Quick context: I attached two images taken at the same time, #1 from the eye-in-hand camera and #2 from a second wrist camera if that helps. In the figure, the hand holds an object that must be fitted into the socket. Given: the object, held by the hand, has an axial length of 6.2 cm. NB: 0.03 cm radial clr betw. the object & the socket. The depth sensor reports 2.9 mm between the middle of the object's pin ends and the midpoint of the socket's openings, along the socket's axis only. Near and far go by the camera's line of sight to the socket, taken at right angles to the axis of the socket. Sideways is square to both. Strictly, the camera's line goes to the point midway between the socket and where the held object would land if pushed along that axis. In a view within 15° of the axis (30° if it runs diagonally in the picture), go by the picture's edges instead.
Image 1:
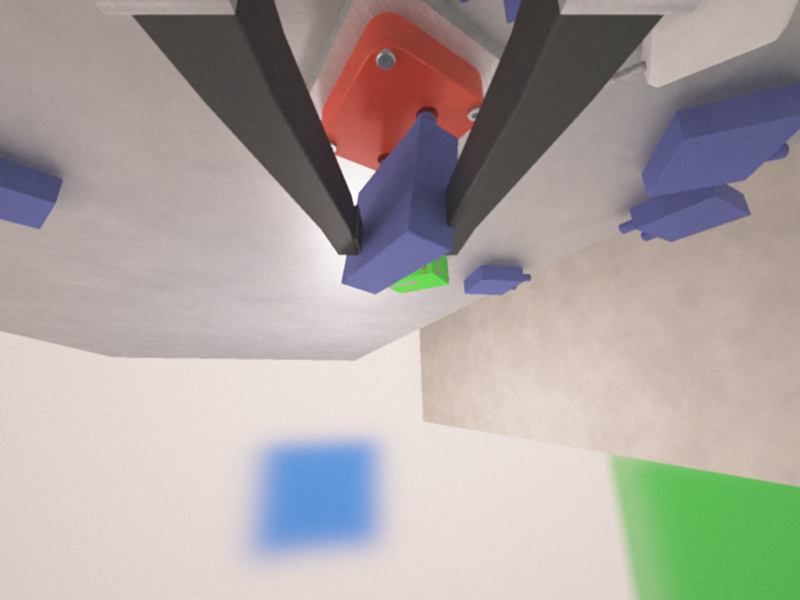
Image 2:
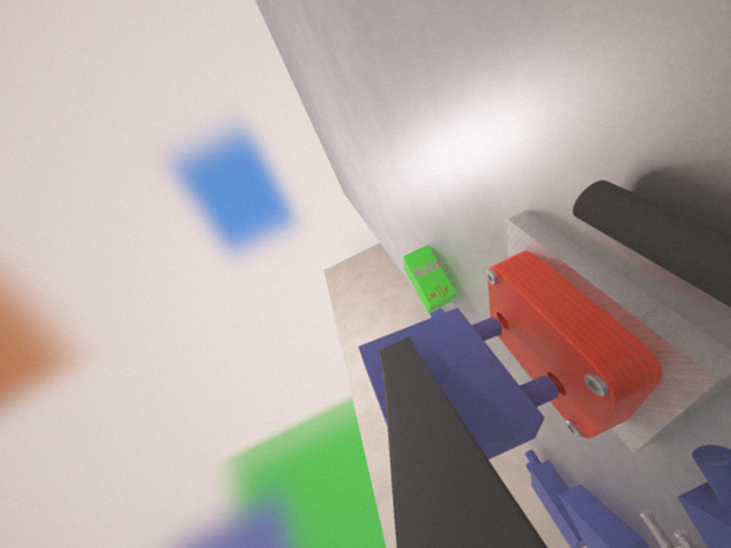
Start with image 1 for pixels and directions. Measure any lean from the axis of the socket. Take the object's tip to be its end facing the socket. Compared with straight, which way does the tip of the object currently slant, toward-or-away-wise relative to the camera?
Away from the camera
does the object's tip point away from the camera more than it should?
yes
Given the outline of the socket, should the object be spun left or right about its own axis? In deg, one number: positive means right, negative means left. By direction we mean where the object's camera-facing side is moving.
2.3
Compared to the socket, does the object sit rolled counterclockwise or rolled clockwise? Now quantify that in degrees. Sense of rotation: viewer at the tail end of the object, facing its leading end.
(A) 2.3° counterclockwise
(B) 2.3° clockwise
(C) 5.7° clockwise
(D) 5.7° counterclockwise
A
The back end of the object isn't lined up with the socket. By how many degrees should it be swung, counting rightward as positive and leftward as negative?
+7.2°
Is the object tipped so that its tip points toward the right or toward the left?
Its tip points toward the right.
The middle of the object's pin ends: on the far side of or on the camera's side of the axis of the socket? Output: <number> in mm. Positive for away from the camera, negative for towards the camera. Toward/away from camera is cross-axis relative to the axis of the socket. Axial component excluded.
0
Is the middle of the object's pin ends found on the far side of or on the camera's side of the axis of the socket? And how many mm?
0 mm
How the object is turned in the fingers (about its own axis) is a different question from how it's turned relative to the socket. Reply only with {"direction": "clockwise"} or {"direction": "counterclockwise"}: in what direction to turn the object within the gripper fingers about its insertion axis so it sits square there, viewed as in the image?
{"direction": "counterclockwise"}
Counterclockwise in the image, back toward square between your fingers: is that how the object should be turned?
Yes
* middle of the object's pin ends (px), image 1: (405,144)
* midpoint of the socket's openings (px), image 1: (405,139)
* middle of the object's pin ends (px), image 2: (521,352)
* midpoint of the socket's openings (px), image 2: (527,349)
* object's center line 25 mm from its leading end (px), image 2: (467,375)
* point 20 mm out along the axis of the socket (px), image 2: (483,370)
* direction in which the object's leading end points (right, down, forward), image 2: [0.93, -0.33, 0.12]
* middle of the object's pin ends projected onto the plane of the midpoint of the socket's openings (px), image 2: (527,349)
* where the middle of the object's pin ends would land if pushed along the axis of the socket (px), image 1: (405,139)
